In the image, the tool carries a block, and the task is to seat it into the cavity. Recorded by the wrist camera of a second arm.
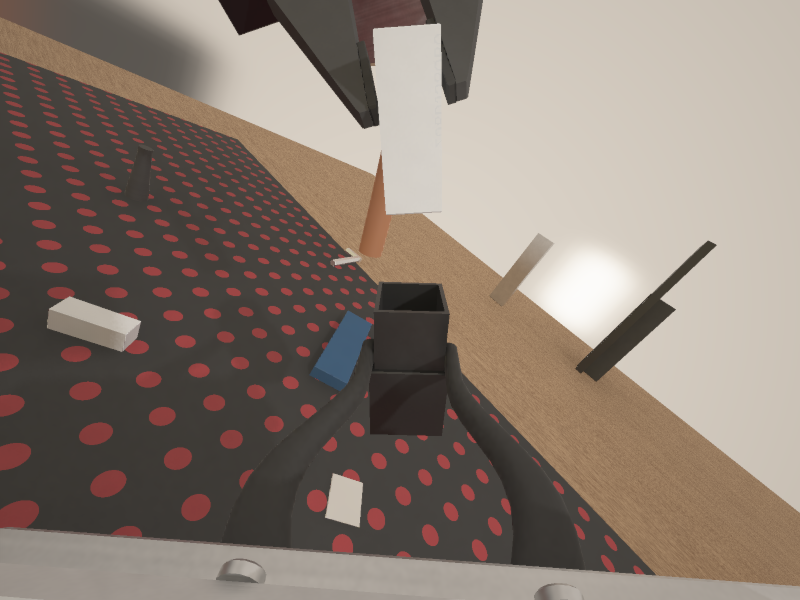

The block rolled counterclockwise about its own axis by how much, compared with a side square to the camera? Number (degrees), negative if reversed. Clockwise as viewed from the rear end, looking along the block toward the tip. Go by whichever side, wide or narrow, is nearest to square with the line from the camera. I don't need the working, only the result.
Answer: 1

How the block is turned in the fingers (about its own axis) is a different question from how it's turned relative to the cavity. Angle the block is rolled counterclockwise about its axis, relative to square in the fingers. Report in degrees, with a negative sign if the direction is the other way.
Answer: 0

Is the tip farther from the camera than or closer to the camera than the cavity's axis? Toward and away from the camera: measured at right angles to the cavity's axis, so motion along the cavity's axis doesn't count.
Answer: farther

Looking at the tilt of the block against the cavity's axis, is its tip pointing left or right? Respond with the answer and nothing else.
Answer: right

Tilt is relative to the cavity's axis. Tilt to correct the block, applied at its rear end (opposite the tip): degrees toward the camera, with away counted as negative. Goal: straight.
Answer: 3°

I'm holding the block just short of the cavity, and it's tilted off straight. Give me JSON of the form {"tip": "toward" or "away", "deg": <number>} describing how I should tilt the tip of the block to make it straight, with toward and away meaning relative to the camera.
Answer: {"tip": "away", "deg": 3}

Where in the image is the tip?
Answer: [413, 209]

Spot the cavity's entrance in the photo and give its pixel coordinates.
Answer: [411, 296]

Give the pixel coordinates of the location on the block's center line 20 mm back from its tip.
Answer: [410, 130]

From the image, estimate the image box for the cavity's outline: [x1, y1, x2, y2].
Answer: [378, 283, 444, 311]

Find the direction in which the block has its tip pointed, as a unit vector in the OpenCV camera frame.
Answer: [0.06, 0.92, 0.40]

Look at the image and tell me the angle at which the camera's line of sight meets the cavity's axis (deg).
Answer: 64

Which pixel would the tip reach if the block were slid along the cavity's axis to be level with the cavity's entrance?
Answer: [409, 289]

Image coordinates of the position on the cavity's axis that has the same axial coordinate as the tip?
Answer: [414, 213]

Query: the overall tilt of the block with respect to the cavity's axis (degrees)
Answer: 6
